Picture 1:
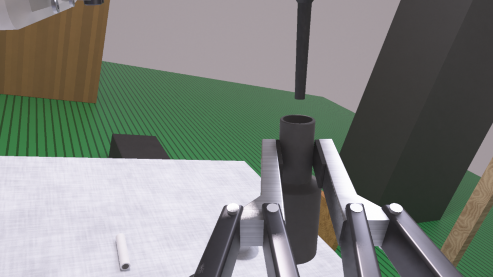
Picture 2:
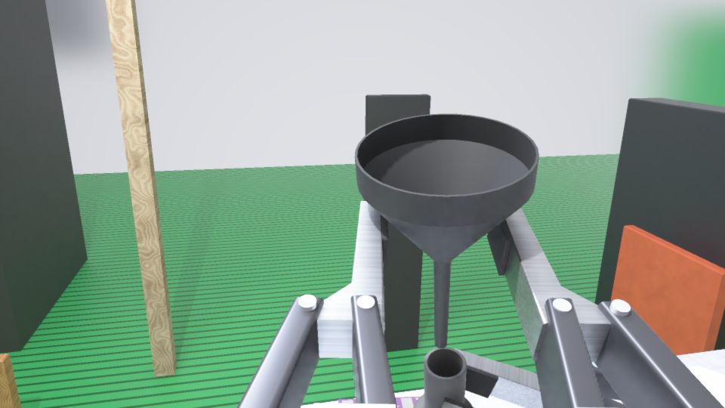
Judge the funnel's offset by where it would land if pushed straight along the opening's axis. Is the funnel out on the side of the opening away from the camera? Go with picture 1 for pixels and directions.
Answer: Yes

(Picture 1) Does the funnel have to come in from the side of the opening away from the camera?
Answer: Yes
